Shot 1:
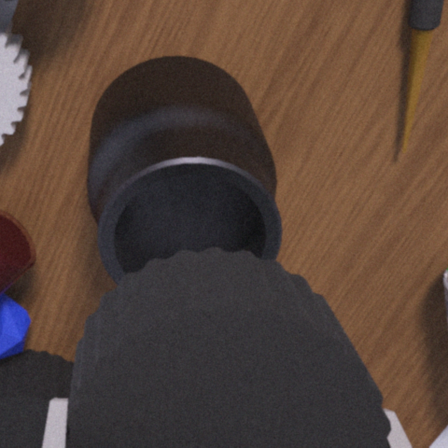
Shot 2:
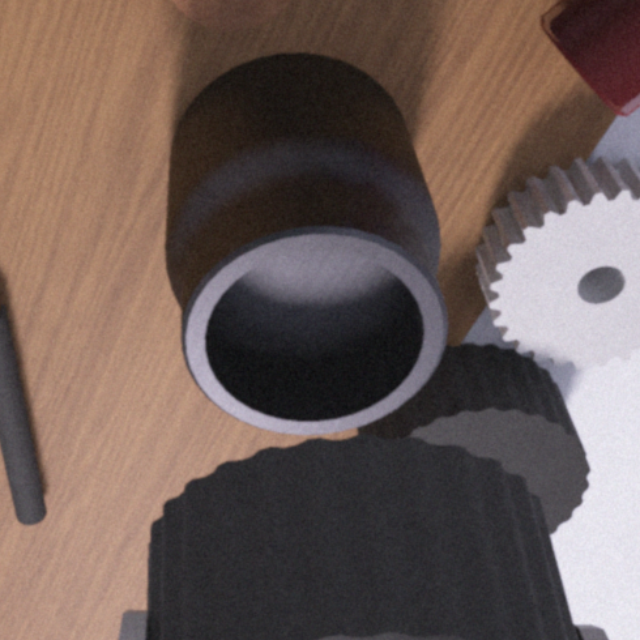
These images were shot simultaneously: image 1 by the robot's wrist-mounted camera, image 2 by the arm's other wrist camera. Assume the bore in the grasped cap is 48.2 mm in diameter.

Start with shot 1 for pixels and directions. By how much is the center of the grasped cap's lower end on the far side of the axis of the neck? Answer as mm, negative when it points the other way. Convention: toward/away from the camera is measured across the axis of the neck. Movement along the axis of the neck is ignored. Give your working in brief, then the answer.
Shot 1: leading end at [209, 374], neck at [189, 241]
Shot 2: leading end at [343, 544], neck at [313, 341]
Let g be the gap along the axis, d the offset away from shot 1's camera, and s the offset to the right in shot 1
s ≈ -0.2 mm
In shot 1 it looks 26.3 mm out along the axis: 0.56 g + 0.83 d = 26.3
In shot 2 it looks 28.0 mm out along the axis: 0.63 g - 0.78 d + 0.01 s = 28.0
Solving: g = 45.6 mm, d = 0.9 mm
Answer: 0.9
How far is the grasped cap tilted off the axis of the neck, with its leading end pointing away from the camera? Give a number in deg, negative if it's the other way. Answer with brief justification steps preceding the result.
If it were straight, the grasped cap would be seen about 44° from end-on
It's seen about 32° from end-on
Its back end leans 44 - 32 = 12° toward the camera, so its leading end points away from the camera
Answer: 12
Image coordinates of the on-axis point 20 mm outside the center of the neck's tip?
[197, 290]
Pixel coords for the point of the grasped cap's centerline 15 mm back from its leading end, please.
[219, 420]
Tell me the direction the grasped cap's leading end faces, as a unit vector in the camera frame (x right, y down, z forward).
[0.06, -0.27, 0.96]
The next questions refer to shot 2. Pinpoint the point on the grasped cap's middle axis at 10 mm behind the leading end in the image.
[351, 613]
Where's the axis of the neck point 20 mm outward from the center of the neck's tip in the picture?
[324, 421]
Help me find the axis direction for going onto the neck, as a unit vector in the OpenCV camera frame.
[0.03, -0.58, 0.81]
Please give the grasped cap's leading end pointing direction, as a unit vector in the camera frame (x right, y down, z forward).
[0.01, -0.74, 0.67]
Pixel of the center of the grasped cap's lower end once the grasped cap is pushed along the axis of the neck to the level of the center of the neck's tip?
[314, 337]
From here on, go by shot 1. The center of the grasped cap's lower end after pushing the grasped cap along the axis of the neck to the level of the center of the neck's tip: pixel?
[189, 244]
